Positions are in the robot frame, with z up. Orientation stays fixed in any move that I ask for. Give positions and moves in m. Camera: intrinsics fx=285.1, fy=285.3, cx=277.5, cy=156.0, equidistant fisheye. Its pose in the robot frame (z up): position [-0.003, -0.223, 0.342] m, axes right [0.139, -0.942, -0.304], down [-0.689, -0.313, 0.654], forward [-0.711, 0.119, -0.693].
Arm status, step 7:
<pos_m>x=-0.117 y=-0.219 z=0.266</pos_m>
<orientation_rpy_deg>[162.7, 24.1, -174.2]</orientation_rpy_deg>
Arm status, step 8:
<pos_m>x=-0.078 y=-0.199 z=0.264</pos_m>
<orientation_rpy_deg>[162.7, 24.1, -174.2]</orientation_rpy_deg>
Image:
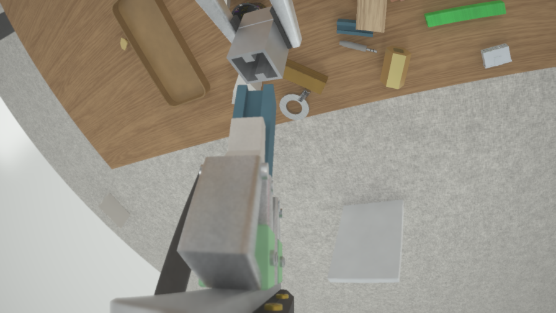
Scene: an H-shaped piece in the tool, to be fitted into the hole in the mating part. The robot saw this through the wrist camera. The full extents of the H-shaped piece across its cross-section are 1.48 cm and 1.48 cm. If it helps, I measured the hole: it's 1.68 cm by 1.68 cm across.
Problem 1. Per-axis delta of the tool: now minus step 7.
x=0.039 y=0.020 z=-0.002
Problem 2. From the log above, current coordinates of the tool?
x=-0.078 y=-0.199 z=0.264
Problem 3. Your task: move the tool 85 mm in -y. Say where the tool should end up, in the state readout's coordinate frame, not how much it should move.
x=-0.078 y=-0.284 z=0.264
